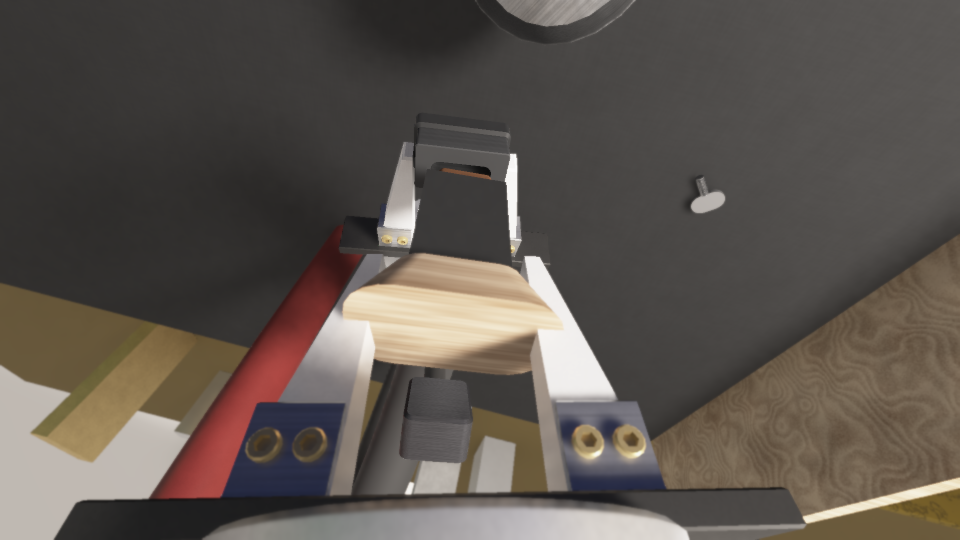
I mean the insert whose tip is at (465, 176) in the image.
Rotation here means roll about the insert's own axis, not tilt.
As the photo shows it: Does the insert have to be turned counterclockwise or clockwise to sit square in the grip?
counterclockwise

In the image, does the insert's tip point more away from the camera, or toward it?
away
